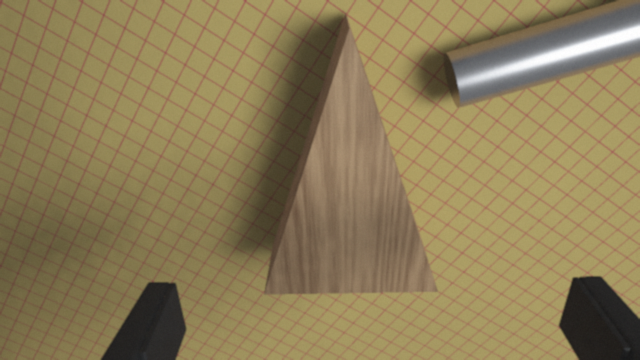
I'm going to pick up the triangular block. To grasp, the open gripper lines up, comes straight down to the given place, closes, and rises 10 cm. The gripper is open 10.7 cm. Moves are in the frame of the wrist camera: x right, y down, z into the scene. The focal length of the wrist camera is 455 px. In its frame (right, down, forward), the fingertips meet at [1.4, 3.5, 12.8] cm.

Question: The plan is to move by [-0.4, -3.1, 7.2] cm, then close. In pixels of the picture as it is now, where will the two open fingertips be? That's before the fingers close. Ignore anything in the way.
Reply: [221, 191] and [465, 186]

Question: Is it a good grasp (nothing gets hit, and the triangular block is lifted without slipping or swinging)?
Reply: Yes.

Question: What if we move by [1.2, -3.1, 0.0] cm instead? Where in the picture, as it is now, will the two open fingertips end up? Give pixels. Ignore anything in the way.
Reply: [225, 196] and [609, 189]
